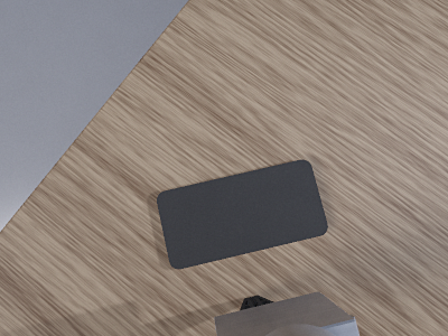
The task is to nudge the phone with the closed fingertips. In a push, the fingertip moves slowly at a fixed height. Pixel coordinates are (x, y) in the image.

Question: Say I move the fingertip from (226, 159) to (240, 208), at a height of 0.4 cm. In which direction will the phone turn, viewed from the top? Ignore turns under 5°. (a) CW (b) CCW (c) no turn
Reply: c
